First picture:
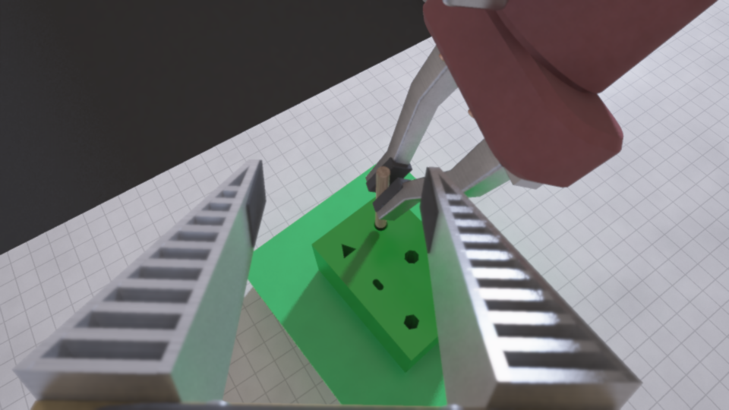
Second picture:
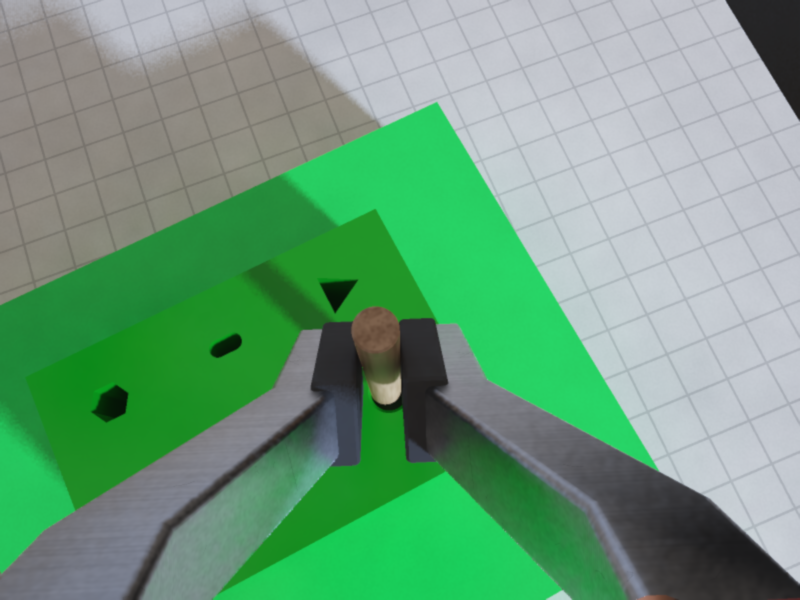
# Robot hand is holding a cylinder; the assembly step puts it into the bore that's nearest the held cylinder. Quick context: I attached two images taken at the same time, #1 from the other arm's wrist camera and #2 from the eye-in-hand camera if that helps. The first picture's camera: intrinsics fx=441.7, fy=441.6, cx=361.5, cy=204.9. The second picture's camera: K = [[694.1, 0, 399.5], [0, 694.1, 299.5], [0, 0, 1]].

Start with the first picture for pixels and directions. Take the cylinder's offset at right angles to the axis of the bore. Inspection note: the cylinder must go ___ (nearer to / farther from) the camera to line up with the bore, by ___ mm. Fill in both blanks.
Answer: Farther from, 0.7 mm
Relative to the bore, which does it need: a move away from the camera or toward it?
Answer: away
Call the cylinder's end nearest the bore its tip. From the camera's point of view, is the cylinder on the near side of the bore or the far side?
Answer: The near side.
